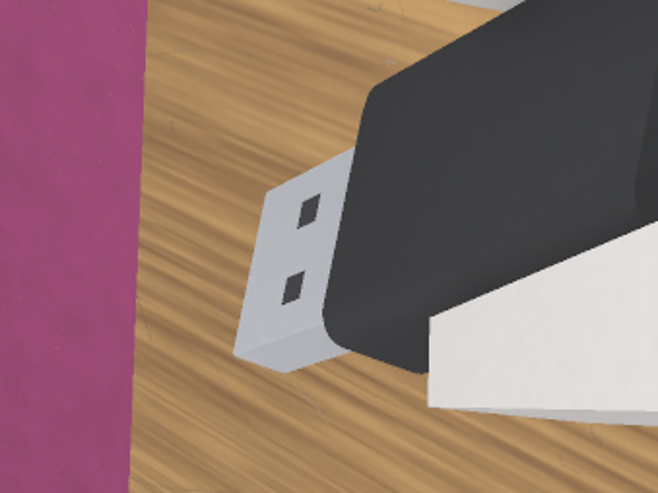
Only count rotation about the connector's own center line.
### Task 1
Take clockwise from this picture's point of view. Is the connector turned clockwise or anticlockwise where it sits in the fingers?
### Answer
clockwise
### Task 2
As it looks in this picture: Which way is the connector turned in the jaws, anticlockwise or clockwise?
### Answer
clockwise
